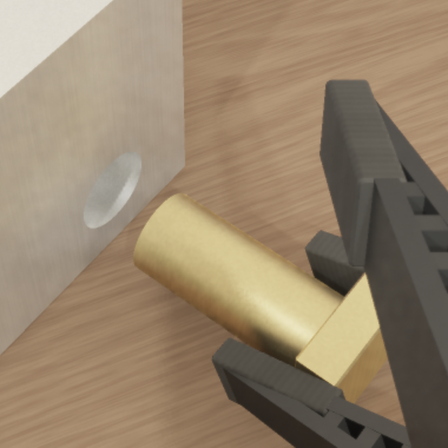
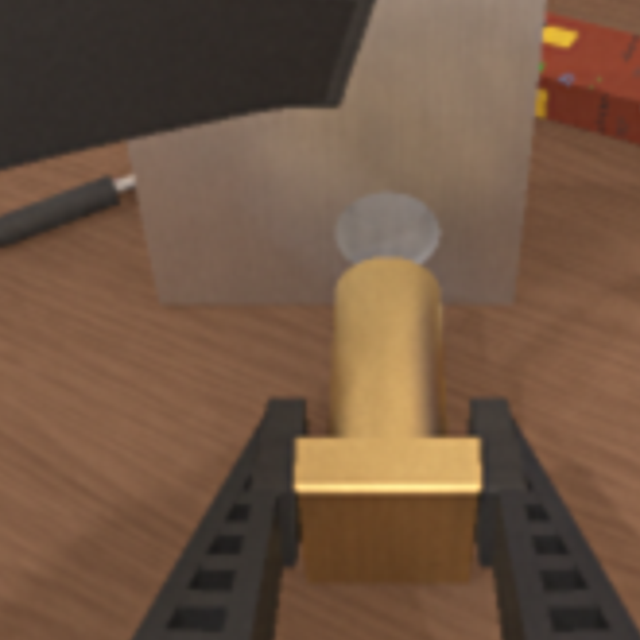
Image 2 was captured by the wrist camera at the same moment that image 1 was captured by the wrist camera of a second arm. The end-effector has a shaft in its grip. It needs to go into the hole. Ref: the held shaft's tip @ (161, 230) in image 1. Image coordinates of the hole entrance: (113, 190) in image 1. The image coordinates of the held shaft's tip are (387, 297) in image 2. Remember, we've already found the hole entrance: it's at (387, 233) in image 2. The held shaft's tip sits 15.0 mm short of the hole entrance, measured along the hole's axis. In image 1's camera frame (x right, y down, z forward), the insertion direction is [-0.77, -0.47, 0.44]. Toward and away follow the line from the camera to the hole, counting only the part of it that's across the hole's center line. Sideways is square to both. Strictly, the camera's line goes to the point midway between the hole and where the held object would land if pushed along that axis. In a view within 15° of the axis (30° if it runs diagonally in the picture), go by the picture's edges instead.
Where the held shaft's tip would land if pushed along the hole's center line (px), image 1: (114, 199)
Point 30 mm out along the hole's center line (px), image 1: (210, 254)
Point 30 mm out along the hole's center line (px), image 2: (387, 335)
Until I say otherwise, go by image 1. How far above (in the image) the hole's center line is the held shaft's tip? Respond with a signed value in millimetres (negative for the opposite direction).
-1.7
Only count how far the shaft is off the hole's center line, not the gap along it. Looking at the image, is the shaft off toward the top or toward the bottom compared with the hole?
It's off toward the bottom of the image.
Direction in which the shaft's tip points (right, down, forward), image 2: [0.00, -0.76, 0.65]
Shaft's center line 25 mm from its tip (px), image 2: (387, 389)
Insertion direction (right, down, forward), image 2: [0.00, -0.76, 0.65]
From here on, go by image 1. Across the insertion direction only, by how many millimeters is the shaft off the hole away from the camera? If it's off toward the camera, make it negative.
+3.7 mm
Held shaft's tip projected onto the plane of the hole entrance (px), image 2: (387, 248)
